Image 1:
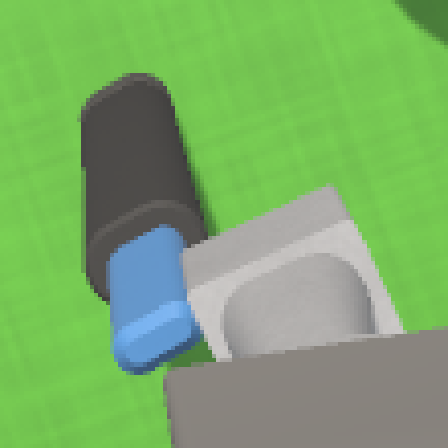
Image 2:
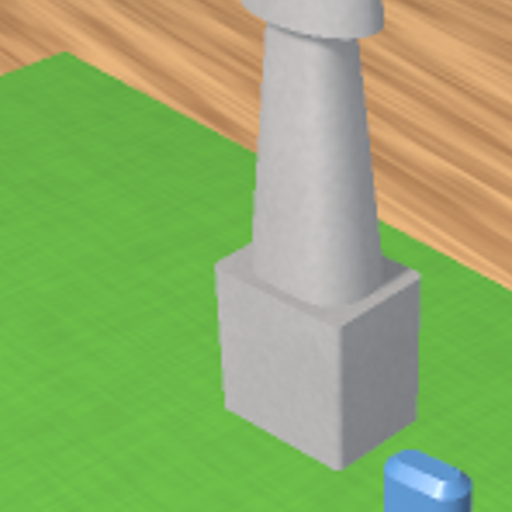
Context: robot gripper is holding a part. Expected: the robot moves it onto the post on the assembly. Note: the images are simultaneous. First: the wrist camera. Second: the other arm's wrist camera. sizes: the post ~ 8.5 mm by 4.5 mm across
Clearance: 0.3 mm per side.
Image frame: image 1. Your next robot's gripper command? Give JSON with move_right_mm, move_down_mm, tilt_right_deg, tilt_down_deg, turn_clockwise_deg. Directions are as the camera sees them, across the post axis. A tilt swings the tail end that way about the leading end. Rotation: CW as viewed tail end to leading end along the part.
{"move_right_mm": -10.6, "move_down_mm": 6.0, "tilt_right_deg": 1, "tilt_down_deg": 0, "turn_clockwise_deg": -5}
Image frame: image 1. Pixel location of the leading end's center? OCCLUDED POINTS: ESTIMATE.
(281, 273)
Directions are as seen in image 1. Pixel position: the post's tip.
(158, 341)
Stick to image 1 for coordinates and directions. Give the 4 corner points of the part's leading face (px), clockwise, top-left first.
(177, 252), (332, 182), (384, 295), (229, 365)
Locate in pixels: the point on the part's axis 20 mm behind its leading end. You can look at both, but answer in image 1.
(302, 331)
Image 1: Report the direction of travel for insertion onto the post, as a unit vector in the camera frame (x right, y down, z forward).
[0.01, -0.02, 1.00]
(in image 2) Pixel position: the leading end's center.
(320, 413)
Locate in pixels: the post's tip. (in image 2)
(428, 465)
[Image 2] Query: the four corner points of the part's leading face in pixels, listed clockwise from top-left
(221, 408), (303, 357), (420, 419), (339, 475)
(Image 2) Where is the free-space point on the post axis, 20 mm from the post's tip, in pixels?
(435, 263)
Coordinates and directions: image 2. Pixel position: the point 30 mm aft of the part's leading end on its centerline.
(313, 102)
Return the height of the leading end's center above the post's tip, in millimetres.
0.2 mm
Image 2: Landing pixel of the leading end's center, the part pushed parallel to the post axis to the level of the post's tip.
(320, 415)
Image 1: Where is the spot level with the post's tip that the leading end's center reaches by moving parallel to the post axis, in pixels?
(280, 273)
